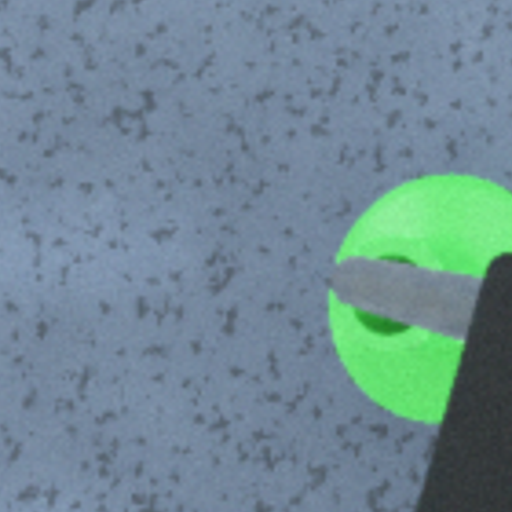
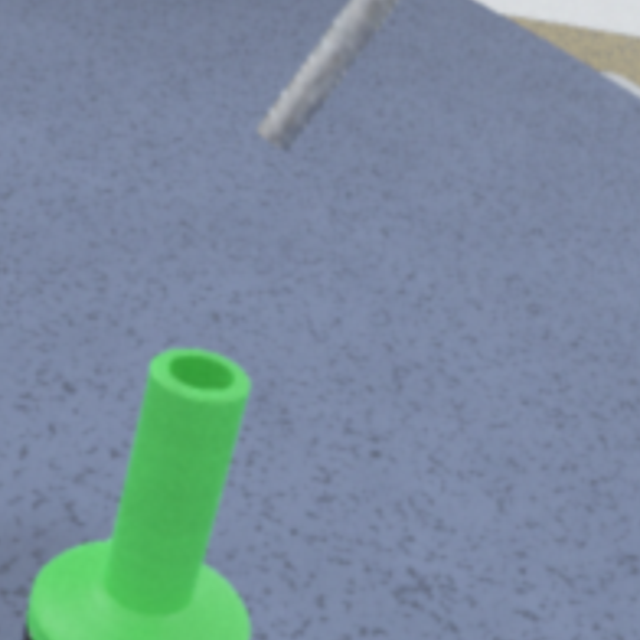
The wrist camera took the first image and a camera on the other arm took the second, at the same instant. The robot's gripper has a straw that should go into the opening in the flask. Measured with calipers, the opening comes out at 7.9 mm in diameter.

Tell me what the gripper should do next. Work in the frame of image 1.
Tilt the straw's back end 23° left and 3° up in the image, pivoting on its leading end. Shift the straw 2.3 mm left. Then guide it straight in.
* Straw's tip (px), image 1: (354, 280)
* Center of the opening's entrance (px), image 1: (389, 294)
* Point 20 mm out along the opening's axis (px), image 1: (347, 293)
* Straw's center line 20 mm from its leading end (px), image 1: (405, 292)
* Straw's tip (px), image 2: (272, 139)
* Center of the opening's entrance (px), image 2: (201, 372)
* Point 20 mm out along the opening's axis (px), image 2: (238, 210)
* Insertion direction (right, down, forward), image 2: [-0.13, 0.87, 0.48]
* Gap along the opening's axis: 28.1 mm
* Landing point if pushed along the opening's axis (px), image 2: (218, 369)
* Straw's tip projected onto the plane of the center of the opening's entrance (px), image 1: (412, 283)
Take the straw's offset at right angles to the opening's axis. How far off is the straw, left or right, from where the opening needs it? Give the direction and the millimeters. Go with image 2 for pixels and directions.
1.8 mm right
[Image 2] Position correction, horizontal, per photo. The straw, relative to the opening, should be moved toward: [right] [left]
Left
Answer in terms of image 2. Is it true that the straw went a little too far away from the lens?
Yes
